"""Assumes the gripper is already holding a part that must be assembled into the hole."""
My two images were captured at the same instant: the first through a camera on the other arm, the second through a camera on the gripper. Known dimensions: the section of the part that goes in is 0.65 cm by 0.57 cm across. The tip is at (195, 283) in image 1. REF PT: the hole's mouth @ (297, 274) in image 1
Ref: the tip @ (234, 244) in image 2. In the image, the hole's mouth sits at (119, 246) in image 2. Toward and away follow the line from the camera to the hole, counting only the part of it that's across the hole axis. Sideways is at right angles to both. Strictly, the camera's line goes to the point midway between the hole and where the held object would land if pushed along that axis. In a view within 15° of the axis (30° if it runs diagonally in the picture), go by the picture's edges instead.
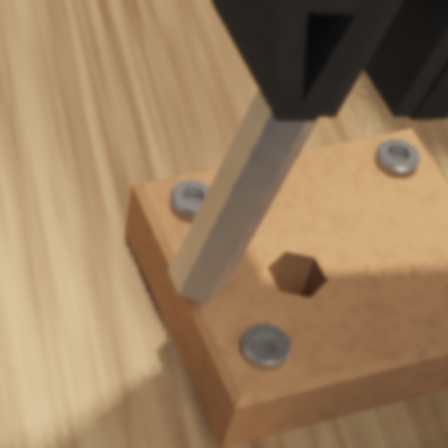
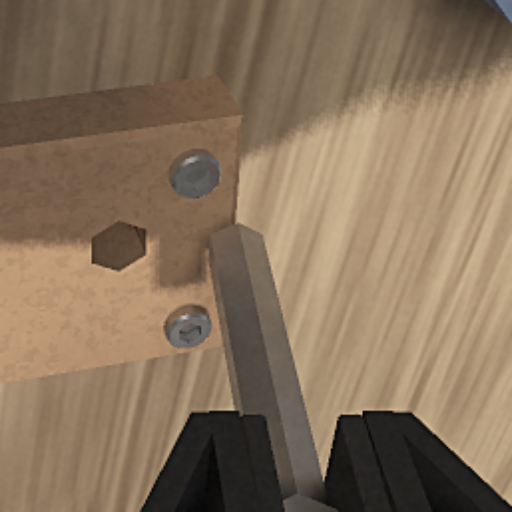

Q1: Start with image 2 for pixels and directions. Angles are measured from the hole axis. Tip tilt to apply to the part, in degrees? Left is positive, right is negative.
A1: +11°

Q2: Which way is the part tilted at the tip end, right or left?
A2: Right

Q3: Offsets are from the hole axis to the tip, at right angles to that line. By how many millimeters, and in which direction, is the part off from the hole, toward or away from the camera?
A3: 5 mm away from the camera

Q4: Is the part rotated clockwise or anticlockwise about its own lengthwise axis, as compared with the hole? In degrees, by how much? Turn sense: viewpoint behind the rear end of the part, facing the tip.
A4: clockwise, 2 degrees

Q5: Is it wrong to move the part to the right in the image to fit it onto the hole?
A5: Yes

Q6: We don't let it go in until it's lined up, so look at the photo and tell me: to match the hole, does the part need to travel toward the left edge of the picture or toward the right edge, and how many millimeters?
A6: Toward the left edge, 11 mm
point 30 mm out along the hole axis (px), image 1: (368, 80)
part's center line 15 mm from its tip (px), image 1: (243, 189)
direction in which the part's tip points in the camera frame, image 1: [-0.25, 0.64, 0.73]
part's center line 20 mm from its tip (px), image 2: (262, 375)
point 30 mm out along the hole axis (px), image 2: (203, 455)
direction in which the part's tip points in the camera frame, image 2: [0.00, -0.58, 0.81]
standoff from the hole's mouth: 2 mm
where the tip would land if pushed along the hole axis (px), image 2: (229, 235)
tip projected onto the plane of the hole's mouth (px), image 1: (192, 291)

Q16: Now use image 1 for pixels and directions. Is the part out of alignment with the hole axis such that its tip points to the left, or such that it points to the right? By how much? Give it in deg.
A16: left, 9 degrees

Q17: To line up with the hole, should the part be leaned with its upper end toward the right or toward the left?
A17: Its upper end should be leaned toward the left.

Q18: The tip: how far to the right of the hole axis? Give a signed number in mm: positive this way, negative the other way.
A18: -11

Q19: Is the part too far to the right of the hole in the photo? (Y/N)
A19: N
